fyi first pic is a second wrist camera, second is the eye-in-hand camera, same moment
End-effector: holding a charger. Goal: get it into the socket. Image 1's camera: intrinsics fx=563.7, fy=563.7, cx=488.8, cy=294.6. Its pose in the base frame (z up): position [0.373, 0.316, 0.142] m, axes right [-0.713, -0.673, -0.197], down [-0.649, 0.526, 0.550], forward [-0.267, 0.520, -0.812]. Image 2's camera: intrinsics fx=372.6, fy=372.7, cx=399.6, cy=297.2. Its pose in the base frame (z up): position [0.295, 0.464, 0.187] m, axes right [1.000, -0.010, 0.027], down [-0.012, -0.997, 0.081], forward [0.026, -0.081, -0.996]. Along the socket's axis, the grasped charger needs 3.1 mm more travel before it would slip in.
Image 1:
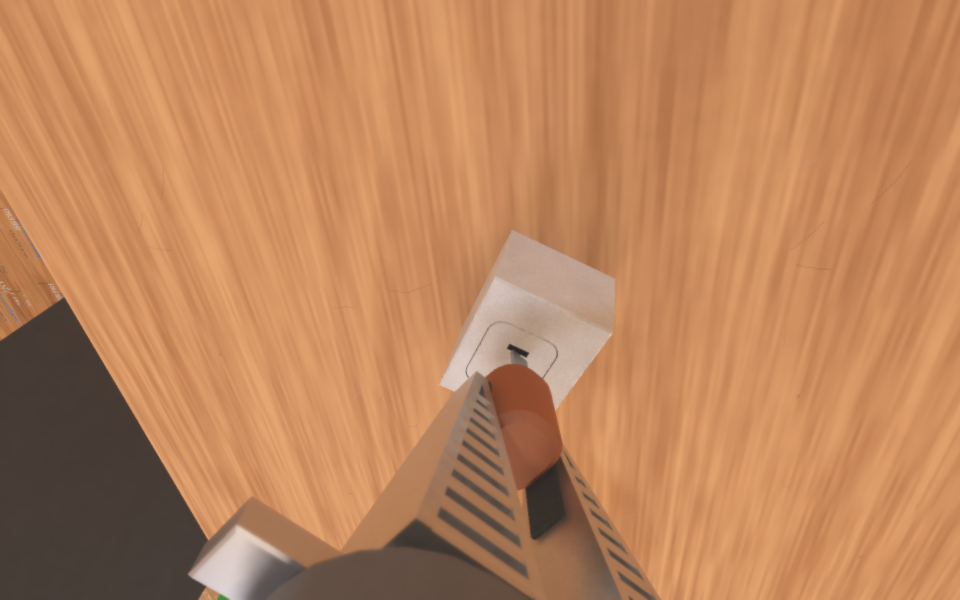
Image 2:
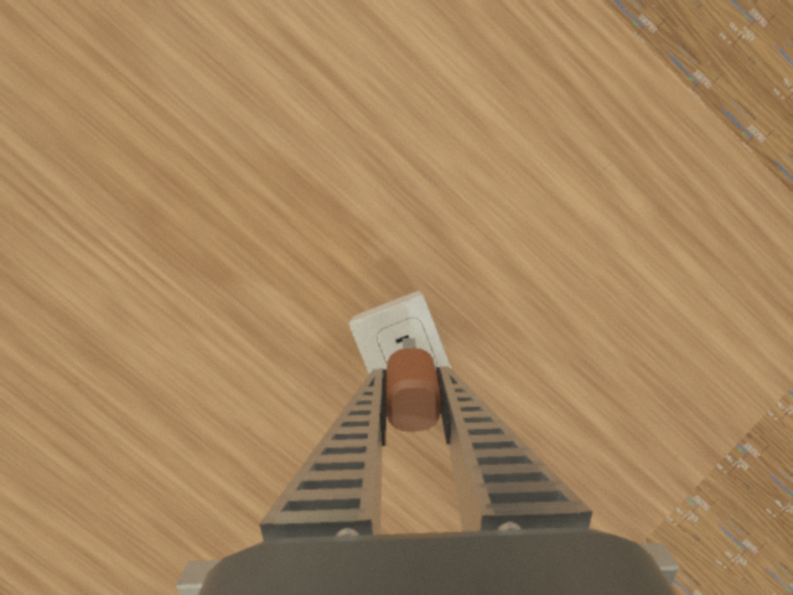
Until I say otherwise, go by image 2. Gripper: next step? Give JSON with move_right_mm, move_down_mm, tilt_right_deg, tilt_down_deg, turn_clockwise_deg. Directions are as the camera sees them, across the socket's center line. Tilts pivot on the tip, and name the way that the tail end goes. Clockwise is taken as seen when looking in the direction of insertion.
{"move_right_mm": -0.8, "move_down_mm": 0.8, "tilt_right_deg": 0, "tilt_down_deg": -17, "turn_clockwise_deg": -19}
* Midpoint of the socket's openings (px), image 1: [510, 363]
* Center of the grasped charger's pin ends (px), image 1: [505, 368]
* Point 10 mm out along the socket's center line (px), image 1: [505, 383]
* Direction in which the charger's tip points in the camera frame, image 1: [-0.02, -0.37, 0.93]
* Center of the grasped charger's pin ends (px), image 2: [408, 350]
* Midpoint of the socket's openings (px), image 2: [407, 350]
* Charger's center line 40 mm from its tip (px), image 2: [413, 400]
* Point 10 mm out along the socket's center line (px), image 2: [407, 355]
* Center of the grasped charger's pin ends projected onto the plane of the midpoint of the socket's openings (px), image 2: [408, 349]
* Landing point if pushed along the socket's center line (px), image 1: [506, 362]
